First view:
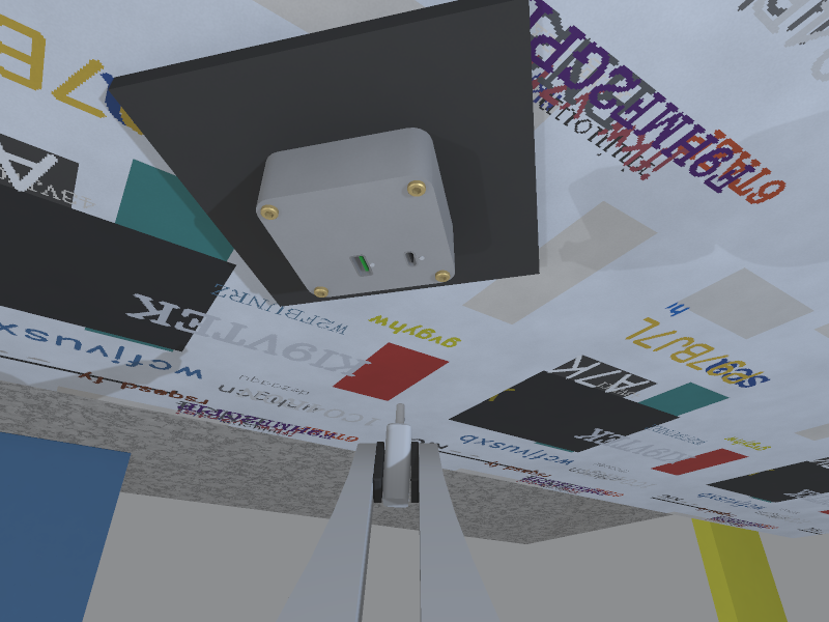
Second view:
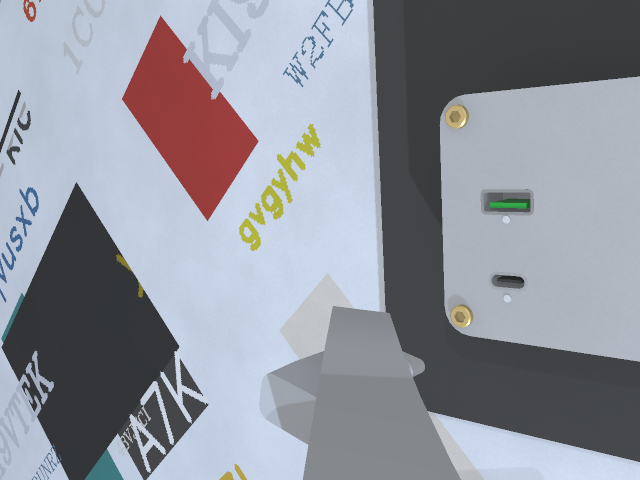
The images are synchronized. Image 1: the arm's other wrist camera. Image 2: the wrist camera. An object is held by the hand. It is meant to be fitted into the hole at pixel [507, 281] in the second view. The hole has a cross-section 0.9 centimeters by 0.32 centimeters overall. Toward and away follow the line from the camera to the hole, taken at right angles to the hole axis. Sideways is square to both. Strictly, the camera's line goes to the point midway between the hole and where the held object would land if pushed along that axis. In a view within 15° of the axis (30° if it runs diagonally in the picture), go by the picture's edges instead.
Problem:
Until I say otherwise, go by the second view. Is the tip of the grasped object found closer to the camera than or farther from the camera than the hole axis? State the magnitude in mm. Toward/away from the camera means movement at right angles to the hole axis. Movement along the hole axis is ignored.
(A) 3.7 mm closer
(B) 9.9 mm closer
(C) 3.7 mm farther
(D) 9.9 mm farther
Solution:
B
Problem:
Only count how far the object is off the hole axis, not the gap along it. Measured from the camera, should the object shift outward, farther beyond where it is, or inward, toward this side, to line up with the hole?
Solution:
Outward
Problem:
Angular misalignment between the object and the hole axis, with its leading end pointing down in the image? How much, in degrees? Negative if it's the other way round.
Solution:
2
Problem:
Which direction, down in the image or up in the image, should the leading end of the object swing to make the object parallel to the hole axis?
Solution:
Up
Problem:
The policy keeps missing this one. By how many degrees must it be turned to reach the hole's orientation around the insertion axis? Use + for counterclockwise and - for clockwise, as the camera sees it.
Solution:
12°
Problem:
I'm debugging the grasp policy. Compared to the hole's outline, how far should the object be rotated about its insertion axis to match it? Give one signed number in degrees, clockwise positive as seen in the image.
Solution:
-12°
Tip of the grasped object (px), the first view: (400, 407)
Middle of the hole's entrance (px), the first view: (410, 259)
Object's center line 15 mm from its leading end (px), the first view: (398, 455)
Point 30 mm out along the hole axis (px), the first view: (410, 323)
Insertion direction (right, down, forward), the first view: [0.00, -0.84, 0.54]
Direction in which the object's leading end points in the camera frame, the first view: [0.04, -0.85, 0.53]
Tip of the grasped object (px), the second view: (404, 358)
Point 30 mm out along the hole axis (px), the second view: (451, 306)
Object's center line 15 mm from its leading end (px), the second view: (350, 382)
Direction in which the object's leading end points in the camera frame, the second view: [0.64, -0.10, 0.76]
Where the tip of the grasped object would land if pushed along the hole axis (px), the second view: (550, 283)
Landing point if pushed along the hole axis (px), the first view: (403, 241)
